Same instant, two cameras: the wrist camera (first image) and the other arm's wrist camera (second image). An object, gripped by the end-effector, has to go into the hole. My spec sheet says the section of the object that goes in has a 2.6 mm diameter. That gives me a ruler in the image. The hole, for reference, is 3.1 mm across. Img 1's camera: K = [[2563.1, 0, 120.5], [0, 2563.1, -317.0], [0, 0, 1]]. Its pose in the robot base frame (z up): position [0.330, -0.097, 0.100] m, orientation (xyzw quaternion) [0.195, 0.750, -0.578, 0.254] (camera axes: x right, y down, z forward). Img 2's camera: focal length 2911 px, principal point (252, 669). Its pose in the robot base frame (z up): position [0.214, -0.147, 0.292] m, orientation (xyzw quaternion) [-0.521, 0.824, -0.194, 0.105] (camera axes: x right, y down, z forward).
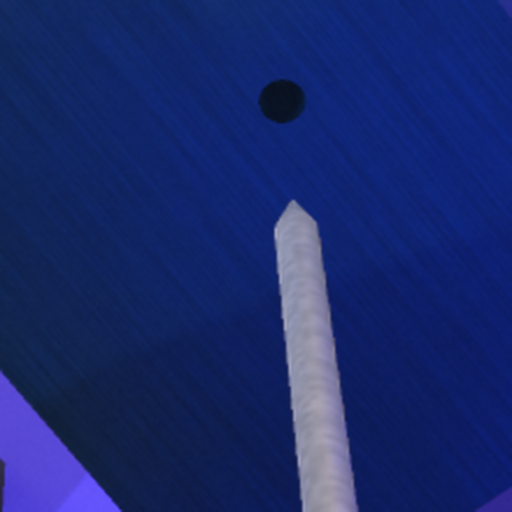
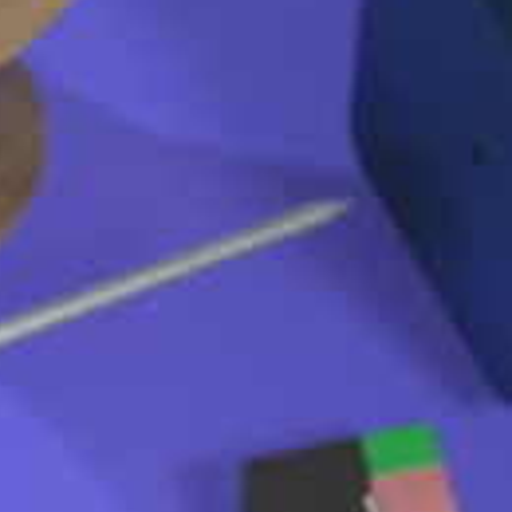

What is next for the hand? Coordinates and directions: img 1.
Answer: It's lined up and straight, so guide it straight in.
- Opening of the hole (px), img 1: (282, 101)
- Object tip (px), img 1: (293, 203)
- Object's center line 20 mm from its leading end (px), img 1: (313, 368)
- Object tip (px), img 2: (351, 202)
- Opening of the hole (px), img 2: (477, 155)
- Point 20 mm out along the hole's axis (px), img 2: (308, 221)
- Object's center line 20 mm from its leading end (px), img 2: (178, 267)
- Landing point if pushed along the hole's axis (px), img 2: (477, 153)
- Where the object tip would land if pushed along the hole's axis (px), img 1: (278, 101)
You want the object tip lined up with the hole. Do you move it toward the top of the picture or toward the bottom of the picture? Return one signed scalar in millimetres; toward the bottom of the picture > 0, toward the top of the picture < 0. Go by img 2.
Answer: 0.2
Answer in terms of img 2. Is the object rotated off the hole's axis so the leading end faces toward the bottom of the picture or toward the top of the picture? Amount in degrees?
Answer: 0.5 deg down
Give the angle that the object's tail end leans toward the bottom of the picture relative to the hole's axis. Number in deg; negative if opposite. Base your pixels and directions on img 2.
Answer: -0.5
